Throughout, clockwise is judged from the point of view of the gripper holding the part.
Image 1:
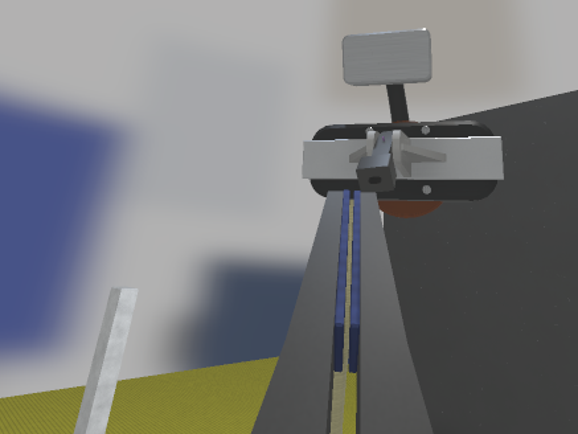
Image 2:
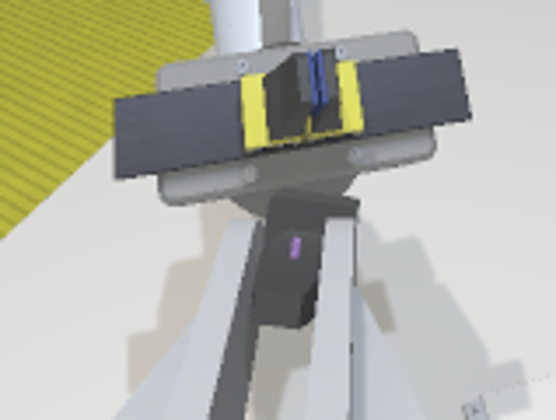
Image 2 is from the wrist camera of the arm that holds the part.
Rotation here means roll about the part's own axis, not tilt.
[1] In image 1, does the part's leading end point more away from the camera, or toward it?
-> Toward
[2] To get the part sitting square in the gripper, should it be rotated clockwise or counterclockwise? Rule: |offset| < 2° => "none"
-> Counterclockwise
